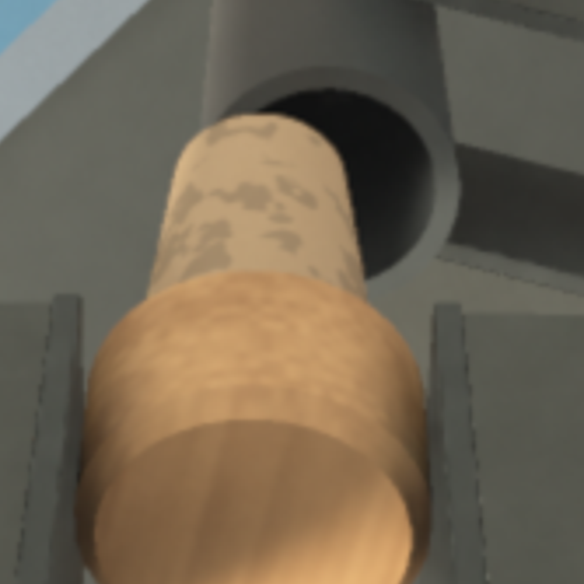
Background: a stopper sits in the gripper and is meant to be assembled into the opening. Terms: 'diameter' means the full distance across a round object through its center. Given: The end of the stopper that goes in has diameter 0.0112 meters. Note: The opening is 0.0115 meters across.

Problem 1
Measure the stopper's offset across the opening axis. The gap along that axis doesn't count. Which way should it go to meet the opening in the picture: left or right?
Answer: Right

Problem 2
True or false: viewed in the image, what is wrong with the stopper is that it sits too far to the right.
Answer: False

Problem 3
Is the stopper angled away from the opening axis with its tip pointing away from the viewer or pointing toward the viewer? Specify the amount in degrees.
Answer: 11 degrees toward

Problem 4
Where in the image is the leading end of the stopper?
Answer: (259, 185)

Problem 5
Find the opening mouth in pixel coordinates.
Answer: (327, 188)

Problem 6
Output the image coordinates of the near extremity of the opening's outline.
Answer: (328, 88)

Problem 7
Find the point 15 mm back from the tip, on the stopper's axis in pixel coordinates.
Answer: (255, 373)

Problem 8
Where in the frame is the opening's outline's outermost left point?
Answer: (218, 187)

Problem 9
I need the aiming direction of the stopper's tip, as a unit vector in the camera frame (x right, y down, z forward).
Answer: [0.02, -0.49, 0.87]

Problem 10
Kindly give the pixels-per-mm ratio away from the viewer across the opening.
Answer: 17.3

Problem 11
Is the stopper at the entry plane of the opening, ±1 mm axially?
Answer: Yes

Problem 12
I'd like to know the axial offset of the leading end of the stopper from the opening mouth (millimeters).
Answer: 1

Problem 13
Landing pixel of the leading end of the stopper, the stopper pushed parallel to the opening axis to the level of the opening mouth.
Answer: (260, 177)
